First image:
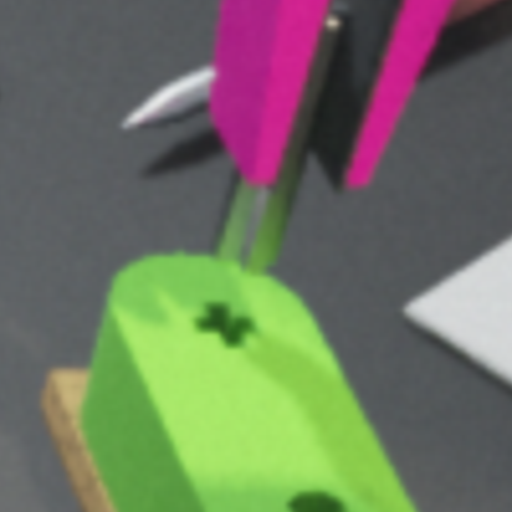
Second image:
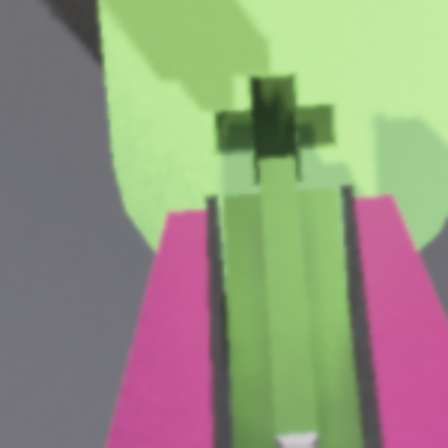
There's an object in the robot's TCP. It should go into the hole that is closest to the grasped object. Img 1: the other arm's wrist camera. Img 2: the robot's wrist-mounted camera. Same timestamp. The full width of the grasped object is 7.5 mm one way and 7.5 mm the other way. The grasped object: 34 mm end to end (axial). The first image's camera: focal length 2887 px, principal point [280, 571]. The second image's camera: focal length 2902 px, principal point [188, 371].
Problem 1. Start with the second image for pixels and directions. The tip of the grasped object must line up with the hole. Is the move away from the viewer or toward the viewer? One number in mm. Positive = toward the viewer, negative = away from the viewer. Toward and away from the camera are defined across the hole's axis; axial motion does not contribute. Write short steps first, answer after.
The second image: leading end at [280, 204], hole at [274, 129]
The first image: leading end at [242, 258], hole at [227, 324]
Let g be the gap along the axis, d the offset away from the second image's camera, and s the offset to the right in the second image
s ≈ 0.0 mm
In the second image it looks 5.1 mm out along the axis: 0.46 g + 0.89 d = 5.1
In the first image it looks 7.9 mm out along the axis: 0.83 g + 0.49 d - 0.27 s = 7.9
Solving: g = 8.8 mm, d = 1.2 mm
Answer: 1.2
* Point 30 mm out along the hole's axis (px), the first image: [291, 111]
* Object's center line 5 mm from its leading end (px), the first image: [252, 223]
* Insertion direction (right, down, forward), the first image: [-0.25, 0.74, 0.62]
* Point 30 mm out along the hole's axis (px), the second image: [291, 356]
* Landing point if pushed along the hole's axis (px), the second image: [275, 143]
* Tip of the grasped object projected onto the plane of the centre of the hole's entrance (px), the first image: [224, 319]
